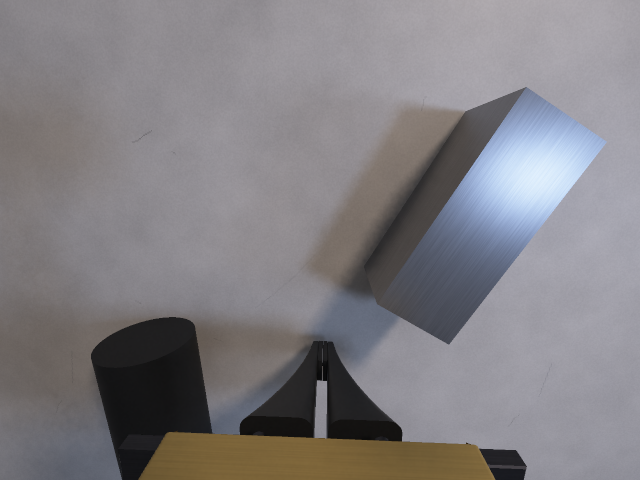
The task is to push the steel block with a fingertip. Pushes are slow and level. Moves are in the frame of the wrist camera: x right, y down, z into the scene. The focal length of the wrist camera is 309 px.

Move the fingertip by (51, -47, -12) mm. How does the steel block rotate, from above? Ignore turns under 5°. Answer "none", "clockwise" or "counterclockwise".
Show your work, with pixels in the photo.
The push goes from (322, 350) to (435, 257).
In the photo, it goes mostly right.
The center of mass is at (457, 218). Projected to the push's height, it's at (443, 212).
The push's line passes below the center of mass.
Pushing right, below the center of mass, turns it counterclockwise.
Answer: counterclockwise
